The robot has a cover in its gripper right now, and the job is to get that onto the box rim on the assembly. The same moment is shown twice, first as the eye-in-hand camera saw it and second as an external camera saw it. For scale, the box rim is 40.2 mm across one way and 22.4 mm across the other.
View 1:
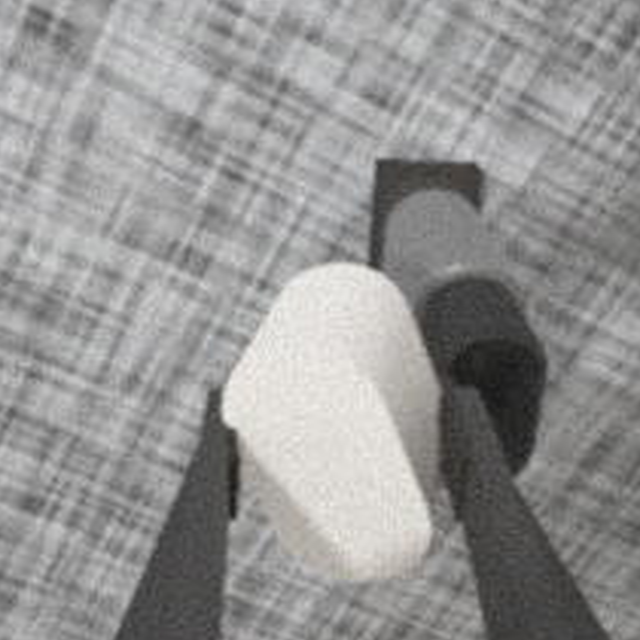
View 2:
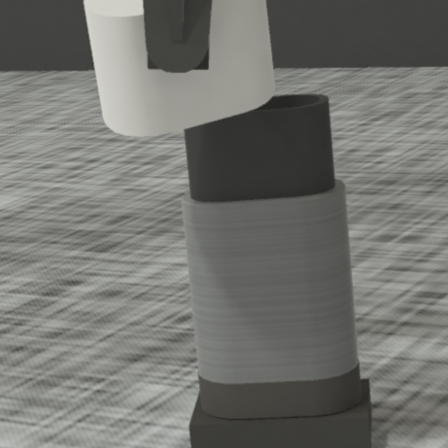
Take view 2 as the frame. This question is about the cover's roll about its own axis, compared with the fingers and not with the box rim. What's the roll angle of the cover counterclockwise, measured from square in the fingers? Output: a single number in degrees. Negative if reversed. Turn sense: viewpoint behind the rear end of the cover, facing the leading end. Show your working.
Across its leading end, its midline runs from [107, 126] to [270, 81]
Square in the fingers, that would run from [103, 112] to [276, 94]
So it's rolled about 23° counterclockwise
So: 23
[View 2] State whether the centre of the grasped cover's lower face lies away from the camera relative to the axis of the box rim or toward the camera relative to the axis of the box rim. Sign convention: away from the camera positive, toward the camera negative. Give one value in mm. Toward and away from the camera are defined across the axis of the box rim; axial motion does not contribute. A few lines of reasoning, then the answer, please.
View 2: leading end at [189, 103], box rim at [254, 104]
View 1: leading end at [360, 366], box rim at [488, 411]
Let g be the gap along the axis, d the offset away from view 2's camera, and s the offset to the right in view 2
s ≈ -17.3 mm
In view 2 it looks 1.7 mm out along the axis: 0.99 g + 0.17 d = 1.7
In view 1 it looks -20.2 mm across the axis (right is positive): 0.95 d - 0.32 s = -20.2
Solving: g = 6.4 mm, d = -27.1 mm
So: -27.1
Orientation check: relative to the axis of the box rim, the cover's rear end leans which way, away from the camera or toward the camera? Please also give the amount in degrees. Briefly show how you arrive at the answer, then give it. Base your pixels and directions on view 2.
If it were straight, the cover would be seen about 80° from end-on
It's seen about 65° from end-on
Its rear end leans 80 - 65 = 15° toward the camera, so its leading end points away from the camera
So: 15 deg toward
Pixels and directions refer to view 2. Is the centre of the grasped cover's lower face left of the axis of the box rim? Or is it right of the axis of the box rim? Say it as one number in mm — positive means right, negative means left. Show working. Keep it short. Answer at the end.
Leading end at [189, 103], box rim at [254, 104]
Gap along the axis ≈ 6.6 mm
Pushed straight on, it lands at [191, 128]
Its miss has a component of 65.0 px left
Scale that way ≈ 3.76 px/mm
Offset = 65.0 / 3.76 = 17.3 mm
So: -17.3
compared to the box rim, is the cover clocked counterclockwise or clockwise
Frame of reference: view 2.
counterclockwise
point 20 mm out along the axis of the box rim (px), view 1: [513, 474]
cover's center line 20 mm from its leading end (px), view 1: [341, 425]
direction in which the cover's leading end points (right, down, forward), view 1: [0.25, -0.33, 0.91]
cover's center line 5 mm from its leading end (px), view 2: [186, 86]
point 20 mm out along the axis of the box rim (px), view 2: [248, 31]
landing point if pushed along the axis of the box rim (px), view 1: [357, 349]
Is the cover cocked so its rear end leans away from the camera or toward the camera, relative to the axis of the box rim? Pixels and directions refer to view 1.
toward
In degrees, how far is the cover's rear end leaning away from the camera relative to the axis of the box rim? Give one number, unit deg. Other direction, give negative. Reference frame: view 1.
-5
